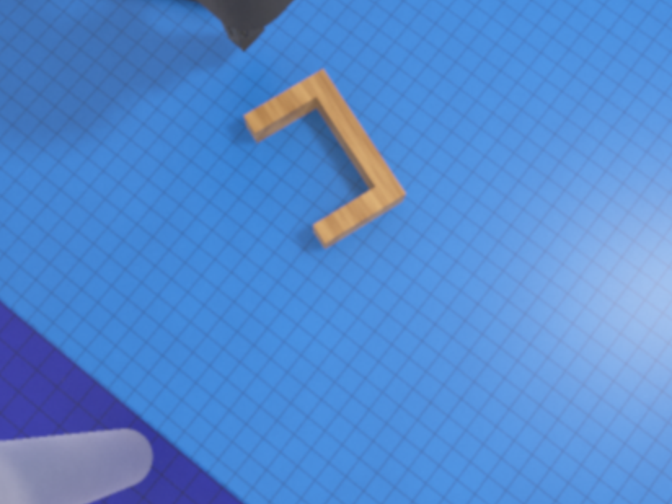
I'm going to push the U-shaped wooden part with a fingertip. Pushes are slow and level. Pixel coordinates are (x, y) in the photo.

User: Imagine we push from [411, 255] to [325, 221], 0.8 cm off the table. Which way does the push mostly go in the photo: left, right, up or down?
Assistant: left

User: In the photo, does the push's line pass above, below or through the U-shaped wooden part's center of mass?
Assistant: Below it

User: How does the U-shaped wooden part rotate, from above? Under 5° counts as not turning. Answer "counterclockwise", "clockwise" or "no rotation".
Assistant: clockwise
